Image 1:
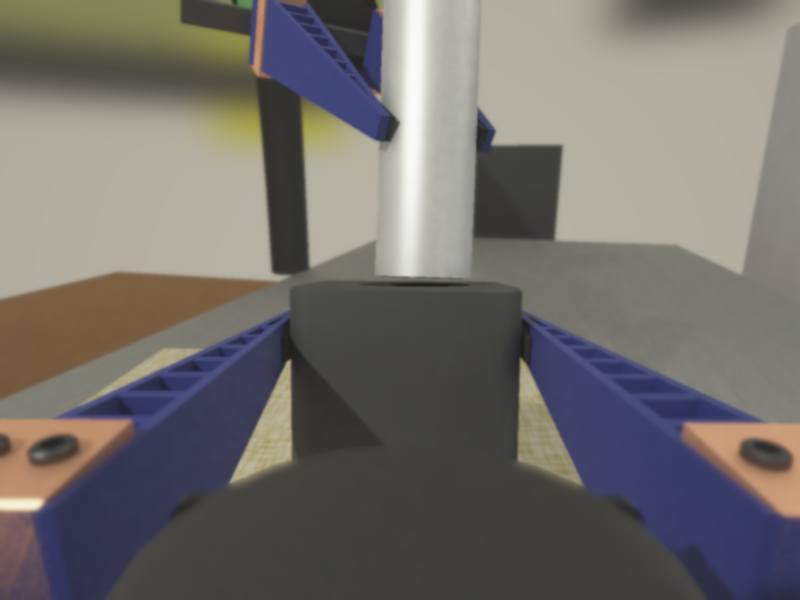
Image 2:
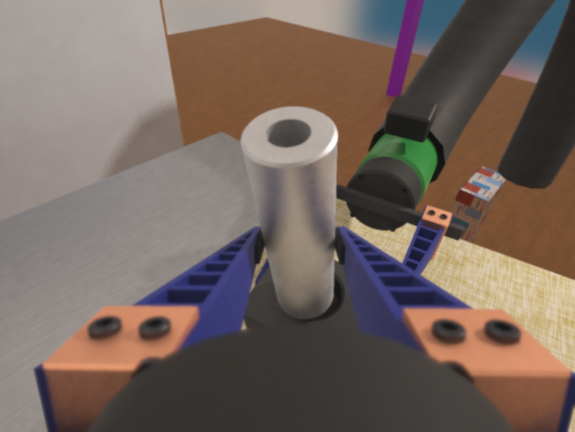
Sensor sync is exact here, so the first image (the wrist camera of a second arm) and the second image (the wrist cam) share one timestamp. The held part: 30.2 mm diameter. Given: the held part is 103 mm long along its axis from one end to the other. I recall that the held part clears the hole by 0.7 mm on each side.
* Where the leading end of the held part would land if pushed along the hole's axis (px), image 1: (422, 283)
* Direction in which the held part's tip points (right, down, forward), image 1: [-0.03, 1.00, 0.04]
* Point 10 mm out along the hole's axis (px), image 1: (414, 251)
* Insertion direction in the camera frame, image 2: [0.05, 0.65, 0.75]
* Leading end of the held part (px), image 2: (305, 292)
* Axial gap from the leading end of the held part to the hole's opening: 2.1 mm
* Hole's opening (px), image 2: (312, 291)
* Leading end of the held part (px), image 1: (422, 277)
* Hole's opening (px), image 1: (414, 284)
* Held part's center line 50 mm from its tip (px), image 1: (428, 117)
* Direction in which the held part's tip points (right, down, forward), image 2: [0.09, 0.64, 0.77]
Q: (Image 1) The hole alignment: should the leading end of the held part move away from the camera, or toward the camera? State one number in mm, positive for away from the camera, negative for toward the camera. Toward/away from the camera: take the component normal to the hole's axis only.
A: -3.6
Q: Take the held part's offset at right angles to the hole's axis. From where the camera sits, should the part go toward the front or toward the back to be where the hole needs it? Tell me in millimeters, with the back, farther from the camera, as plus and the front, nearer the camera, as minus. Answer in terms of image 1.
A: -3.6 mm
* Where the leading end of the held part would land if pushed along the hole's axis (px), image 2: (305, 294)
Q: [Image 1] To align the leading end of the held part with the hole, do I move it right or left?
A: Left
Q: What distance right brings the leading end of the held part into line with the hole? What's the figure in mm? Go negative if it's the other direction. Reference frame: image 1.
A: -2.7
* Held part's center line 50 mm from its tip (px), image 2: (299, 235)
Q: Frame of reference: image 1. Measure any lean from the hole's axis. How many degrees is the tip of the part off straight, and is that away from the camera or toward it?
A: 2°, toward the camera
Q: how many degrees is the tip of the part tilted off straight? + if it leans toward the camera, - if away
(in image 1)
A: +2°
